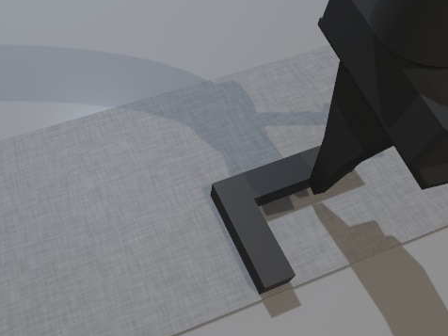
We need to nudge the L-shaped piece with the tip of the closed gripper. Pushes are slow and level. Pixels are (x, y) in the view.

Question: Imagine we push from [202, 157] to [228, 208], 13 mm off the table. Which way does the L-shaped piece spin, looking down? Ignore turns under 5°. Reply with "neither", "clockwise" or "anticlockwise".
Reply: anticlockwise
